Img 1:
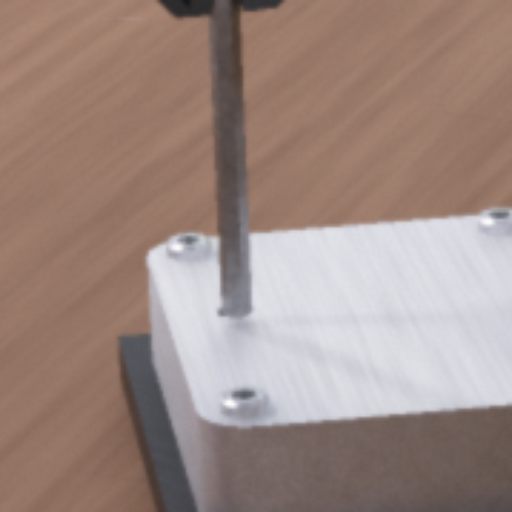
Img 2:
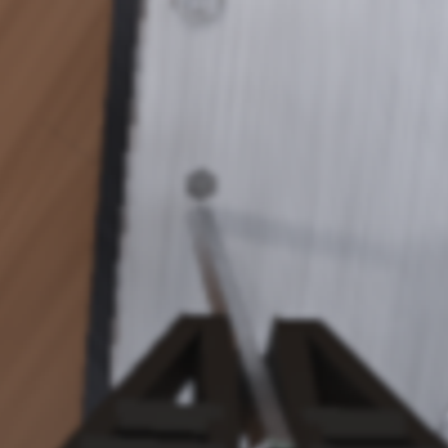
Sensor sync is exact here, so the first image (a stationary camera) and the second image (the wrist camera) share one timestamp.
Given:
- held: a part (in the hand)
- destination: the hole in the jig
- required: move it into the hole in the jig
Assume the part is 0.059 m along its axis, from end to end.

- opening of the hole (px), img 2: (201, 184)
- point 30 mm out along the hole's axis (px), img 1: (222, 79)
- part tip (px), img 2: (199, 218)

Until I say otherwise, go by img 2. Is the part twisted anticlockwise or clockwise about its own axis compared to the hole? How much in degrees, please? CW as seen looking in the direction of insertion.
Unclear from this view: probably between 2° clockwise and 33° anticlockwise. A closer look or another angle would help.

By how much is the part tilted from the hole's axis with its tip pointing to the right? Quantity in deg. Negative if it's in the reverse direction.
0
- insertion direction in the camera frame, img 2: [-0.08, -0.10, 0.99]
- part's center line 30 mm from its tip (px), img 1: (227, 79)
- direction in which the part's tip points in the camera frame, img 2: [-0.08, -0.10, 0.99]
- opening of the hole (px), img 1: (232, 311)
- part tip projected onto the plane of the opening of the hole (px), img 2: (198, 215)
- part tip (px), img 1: (237, 313)

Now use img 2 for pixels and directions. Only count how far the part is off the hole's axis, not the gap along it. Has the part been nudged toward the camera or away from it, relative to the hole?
Away from it
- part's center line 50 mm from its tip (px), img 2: (257, 409)
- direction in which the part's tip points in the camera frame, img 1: [0.05, 0.95, 0.31]
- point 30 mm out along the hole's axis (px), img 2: (230, 273)
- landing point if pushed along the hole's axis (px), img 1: (237, 322)

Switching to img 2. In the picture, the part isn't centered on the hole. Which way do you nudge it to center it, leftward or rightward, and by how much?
Rightward, 1 mm

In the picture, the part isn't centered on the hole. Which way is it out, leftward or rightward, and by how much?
Leftward, 1 mm
